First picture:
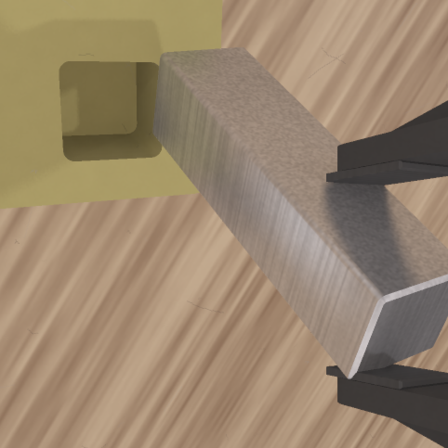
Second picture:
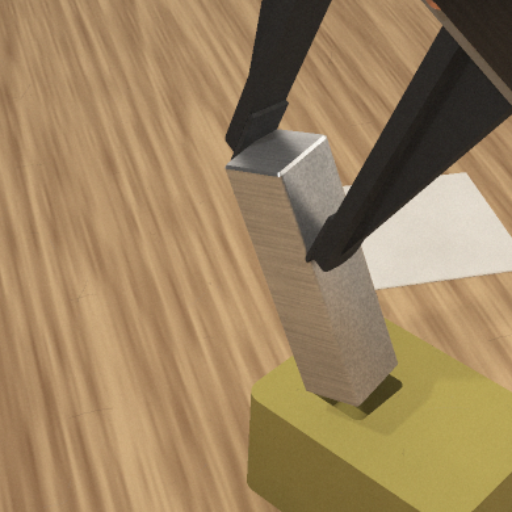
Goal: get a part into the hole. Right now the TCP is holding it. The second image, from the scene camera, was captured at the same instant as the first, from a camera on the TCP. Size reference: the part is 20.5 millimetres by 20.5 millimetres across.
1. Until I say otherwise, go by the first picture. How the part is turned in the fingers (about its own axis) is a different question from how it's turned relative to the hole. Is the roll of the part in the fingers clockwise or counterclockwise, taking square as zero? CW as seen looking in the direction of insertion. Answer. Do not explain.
Counterclockwise

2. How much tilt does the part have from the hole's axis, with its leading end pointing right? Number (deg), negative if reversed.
-7

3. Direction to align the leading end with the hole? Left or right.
Left

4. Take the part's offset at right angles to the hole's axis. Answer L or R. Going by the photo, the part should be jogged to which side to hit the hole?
L

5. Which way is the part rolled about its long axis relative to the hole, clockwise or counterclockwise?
Counterclockwise

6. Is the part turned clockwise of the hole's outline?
No.

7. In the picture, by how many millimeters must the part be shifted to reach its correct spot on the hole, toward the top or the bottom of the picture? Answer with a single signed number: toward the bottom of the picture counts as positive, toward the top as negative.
+7 mm

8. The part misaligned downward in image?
No

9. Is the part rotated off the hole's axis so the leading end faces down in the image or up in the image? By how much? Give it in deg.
19° up

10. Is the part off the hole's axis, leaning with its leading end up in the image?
Yes
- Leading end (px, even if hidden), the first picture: [197, 89]
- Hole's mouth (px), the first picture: [113, 111]
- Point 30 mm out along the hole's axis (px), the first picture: [151, 147]
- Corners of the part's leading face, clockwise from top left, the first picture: [161, 53], [241, 48], [228, 121], [154, 131]
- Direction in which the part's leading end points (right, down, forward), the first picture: [-0.58, -0.64, 0.50]
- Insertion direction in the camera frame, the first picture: [-0.51, -0.41, 0.76]
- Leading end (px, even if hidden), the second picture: [352, 378]
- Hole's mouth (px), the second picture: [353, 384]
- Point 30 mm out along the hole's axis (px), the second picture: [361, 310]
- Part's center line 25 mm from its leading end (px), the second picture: [329, 309]
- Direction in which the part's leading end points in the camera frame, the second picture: [0.29, 0.84, 0.47]
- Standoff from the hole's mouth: 18 mm
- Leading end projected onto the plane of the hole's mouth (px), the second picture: [347, 422]
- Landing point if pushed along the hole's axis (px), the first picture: [171, 73]

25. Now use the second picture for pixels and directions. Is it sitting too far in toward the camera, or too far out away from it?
Too far in toward the camera
